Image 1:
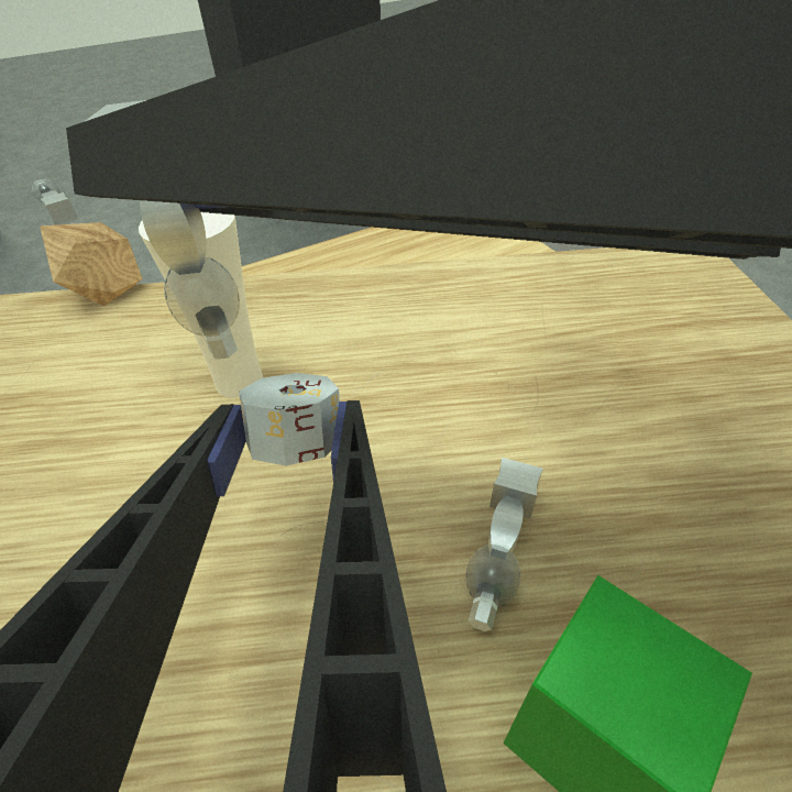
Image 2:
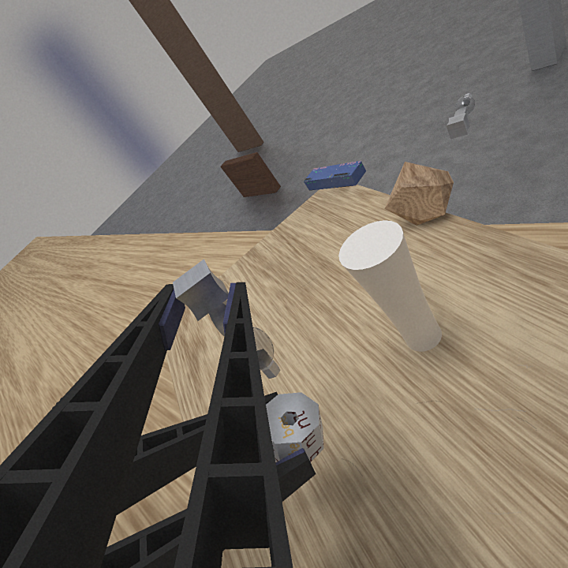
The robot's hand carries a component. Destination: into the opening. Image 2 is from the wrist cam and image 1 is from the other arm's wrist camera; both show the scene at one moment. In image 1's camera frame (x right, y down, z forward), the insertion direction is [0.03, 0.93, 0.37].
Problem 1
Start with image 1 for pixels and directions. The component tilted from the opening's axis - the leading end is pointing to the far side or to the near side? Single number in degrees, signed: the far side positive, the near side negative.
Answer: +19

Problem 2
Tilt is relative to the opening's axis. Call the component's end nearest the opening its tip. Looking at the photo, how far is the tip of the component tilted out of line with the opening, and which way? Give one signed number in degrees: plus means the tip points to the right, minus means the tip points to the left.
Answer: 9°

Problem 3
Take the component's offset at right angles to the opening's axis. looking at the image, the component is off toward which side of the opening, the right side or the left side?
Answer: the left side

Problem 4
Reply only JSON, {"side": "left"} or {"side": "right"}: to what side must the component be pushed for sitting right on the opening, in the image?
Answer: {"side": "right"}

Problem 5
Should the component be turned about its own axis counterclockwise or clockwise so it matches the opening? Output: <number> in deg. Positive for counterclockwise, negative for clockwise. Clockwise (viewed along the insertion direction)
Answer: -1

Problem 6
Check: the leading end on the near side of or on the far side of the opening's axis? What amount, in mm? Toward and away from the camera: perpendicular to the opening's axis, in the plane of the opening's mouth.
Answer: far side, 5 mm

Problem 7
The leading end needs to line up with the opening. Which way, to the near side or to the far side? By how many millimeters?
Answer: near side, 5 mm
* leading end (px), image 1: (224, 351)
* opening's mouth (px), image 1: (292, 389)
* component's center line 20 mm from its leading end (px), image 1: (198, 285)
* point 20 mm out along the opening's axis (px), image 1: (285, 316)
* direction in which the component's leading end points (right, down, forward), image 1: [0.10, 0.74, 0.67]
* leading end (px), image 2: (273, 372)
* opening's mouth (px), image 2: (289, 418)
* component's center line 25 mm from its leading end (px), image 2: (242, 336)
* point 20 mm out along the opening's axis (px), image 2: (281, 384)
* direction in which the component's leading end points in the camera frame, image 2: [0.51, 0.71, 0.49]
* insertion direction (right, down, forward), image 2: [0.18, 0.84, 0.52]
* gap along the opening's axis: 11 mm
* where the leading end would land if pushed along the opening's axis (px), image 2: (278, 389)
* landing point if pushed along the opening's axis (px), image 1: (230, 389)
